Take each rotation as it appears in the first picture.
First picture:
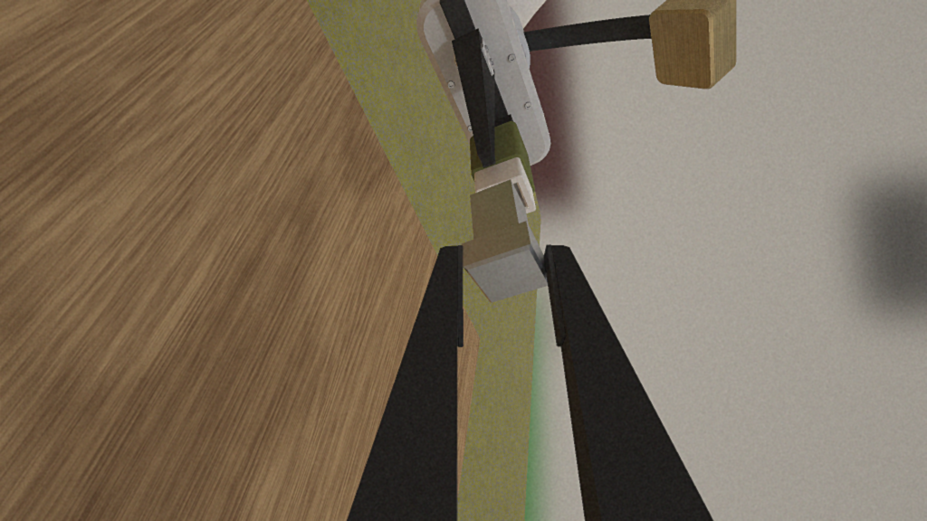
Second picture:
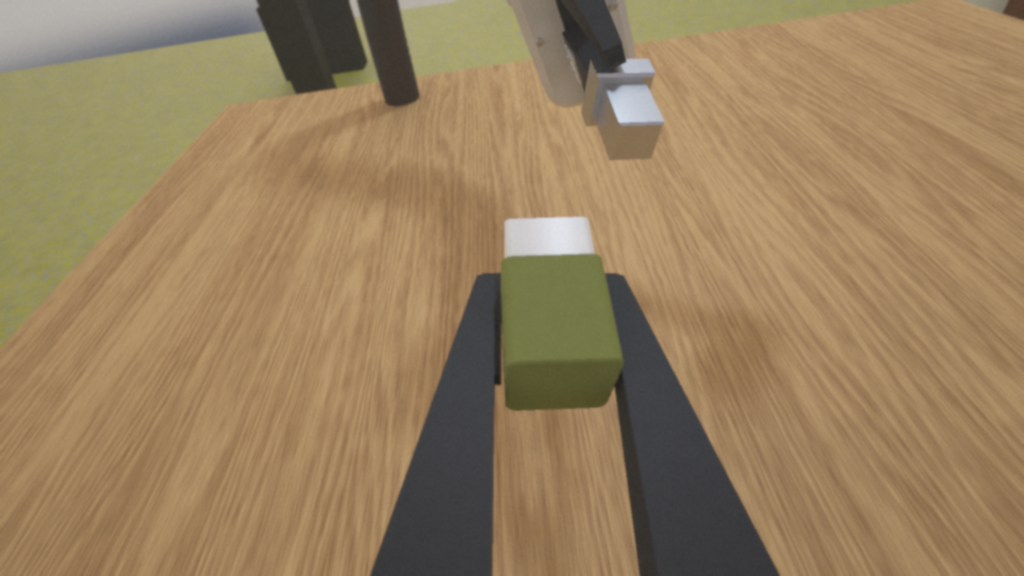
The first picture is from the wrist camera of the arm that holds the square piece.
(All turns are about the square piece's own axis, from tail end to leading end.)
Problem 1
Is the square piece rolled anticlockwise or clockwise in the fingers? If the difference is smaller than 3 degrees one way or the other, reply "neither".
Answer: Anticlockwise
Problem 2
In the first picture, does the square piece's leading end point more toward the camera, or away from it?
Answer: Away
